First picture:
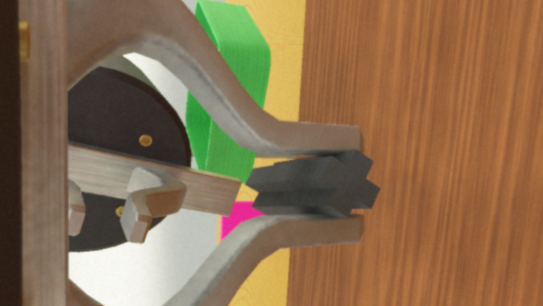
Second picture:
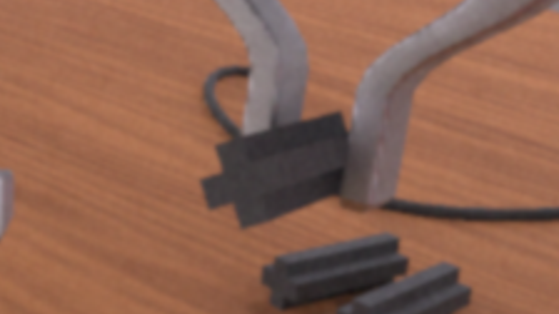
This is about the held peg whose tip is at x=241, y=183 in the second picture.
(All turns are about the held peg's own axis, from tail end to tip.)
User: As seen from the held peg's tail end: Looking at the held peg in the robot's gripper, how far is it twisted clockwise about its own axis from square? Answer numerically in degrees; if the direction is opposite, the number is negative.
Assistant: 29
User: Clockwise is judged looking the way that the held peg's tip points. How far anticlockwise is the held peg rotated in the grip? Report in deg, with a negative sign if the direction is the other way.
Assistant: -29
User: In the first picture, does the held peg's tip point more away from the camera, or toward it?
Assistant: Away
